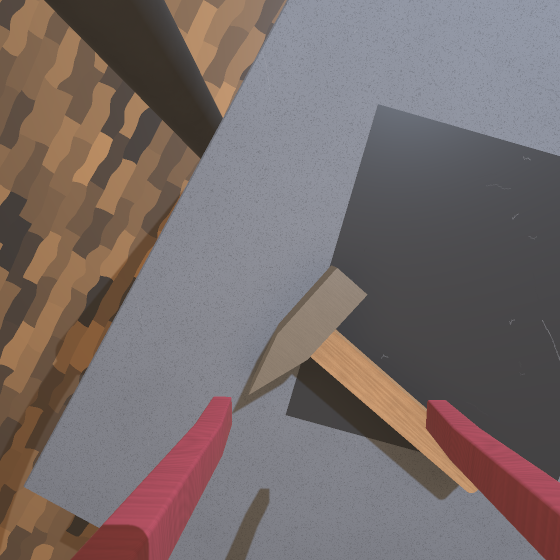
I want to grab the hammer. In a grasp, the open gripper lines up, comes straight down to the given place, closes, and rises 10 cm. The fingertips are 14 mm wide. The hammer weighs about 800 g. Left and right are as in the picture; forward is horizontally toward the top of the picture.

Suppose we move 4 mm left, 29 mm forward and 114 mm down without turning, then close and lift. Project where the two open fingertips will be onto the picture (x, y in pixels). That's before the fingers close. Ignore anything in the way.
(251, 300) and (359, 302)

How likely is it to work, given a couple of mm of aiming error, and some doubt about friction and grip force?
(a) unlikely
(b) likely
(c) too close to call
a

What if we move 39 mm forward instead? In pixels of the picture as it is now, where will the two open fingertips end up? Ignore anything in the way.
(230, 325) and (431, 327)

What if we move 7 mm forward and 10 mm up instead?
(227, 407) and (438, 411)
